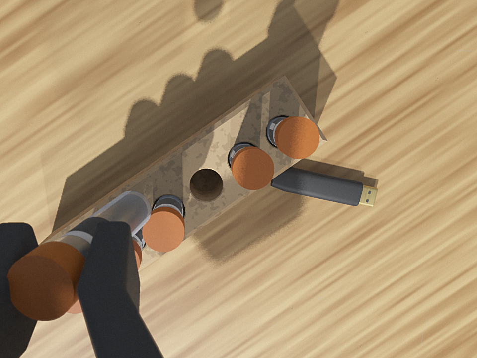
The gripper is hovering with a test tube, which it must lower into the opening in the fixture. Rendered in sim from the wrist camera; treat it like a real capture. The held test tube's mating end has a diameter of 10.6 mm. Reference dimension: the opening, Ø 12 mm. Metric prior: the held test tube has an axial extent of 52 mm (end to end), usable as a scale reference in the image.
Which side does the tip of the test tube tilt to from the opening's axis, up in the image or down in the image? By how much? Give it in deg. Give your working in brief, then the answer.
Tip at (133, 208)
50 mm back along its center line: (45, 283)
If it were straight, that would be at (100, 265)
The difference has a component of 18.5 px down in the image
At about 5.29 px/mm, that's 18.5 / 5.29 = 3.5 mm
Its tail end leans asin(3.5 / 50) = 4° that way, so its tip points up in the image
Final answer: Up, 4°
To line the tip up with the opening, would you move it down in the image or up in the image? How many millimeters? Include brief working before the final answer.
Tip at (133, 208), opening at (206, 185)
Gap along the axis ≈ 40.0 mm
Pushed straight in, it lands at (147, 184)
Its miss has a component of 0.9 px up in the image
Scale that way ≈ 2.77 px/mm
Offset = 0.9 / 2.77 = 0.3 mm
Final answer: Down, 0.3 mm
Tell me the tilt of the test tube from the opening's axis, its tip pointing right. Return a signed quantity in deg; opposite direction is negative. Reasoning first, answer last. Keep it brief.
Tip at (133, 208)
50 mm back along its center line: (45, 283)
If it were straight, that would be at (100, 265)
The difference has a component of 57.4 px left
At about 5.63 px/mm, that's 57.4 / 5.63 = 10.2 mm
Its tail end leans asin(10.2 / 50) = 12° that way, so its tip points right
Final answer: 12
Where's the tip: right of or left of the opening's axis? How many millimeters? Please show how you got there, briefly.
Tip at (133, 208), opening at (206, 185)
Gap along the axis ≈ 40.0 mm
Pushed straight in, it lands at (147, 184)
Its miss has a component of 59.1 px left
Scale that way ≈ 2.82 px/mm
Offset = 59.1 / 2.82 = 21.0 mm
Final answer: Left, 21.0 mm
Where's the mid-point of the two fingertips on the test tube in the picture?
(72, 257)
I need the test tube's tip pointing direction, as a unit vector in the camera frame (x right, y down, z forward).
[0.12, -0.22, 0.97]
